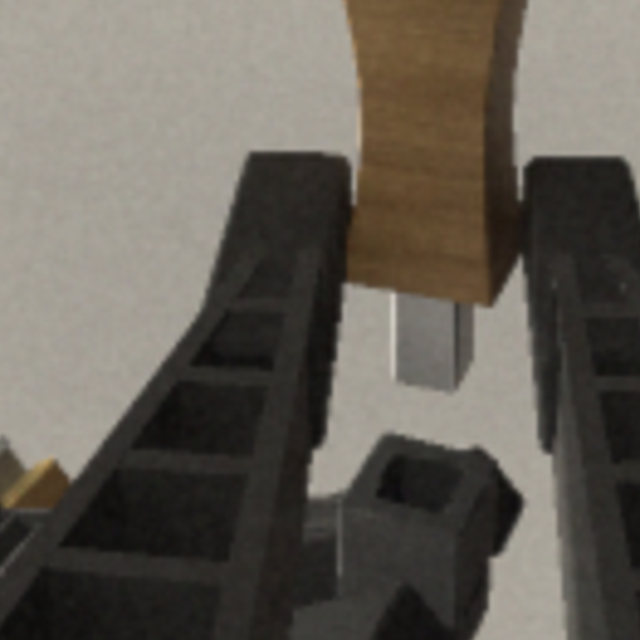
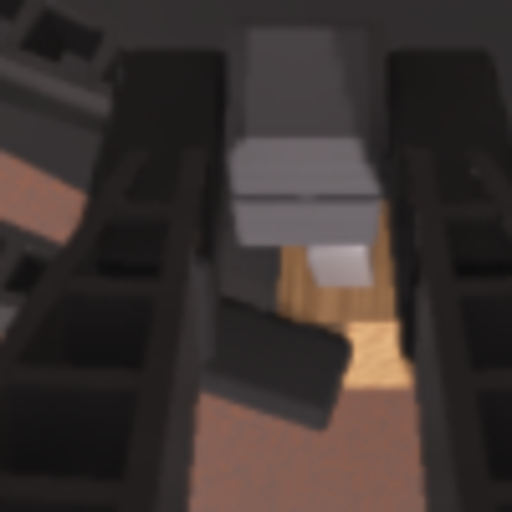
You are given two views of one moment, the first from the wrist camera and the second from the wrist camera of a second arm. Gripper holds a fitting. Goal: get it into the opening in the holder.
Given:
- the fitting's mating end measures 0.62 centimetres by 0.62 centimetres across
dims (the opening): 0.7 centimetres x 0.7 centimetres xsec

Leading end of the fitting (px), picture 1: [433, 372]
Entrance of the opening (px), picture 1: [420, 481]
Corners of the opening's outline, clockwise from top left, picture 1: [399, 450], [466, 467], [442, 512], [372, 494]
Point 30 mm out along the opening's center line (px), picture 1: [428, 225]
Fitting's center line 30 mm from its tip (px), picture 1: [439, 78]
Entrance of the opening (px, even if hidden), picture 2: [307, 183]
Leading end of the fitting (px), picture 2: [337, 221]
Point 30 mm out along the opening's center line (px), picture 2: [307, 271]
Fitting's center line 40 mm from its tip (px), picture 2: [358, 330]
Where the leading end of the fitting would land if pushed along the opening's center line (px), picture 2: [339, 183]
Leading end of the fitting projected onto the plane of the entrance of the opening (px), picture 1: [430, 462]
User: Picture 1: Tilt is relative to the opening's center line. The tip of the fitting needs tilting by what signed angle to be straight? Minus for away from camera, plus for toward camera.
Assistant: -5°
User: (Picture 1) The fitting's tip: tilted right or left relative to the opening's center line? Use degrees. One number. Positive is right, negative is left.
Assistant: 1
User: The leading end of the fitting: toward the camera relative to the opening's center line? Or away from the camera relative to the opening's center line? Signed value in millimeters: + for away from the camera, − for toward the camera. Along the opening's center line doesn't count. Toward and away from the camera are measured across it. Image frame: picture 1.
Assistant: 3
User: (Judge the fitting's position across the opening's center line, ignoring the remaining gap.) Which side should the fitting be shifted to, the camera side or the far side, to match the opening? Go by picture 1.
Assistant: The camera side, 3 mm.
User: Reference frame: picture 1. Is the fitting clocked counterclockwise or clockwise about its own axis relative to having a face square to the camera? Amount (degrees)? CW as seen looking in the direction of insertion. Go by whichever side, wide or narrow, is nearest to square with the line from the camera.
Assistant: Can't tell exactly from this view: probably between 30° clockwise and 2° clockwise. I'd look again from closer, or from another side.
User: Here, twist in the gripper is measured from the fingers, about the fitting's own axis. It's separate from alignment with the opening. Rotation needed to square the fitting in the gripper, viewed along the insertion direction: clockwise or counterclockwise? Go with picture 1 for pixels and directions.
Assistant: Counterclockwise
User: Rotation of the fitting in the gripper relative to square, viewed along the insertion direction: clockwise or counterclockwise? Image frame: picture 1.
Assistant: Clockwise
